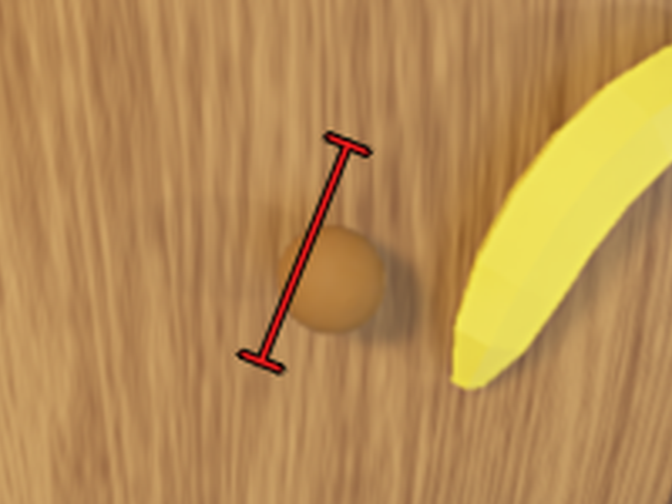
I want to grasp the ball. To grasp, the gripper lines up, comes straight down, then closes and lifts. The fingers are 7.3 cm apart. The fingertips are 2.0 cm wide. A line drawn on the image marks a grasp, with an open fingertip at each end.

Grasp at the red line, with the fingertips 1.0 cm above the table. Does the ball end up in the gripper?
Yes.
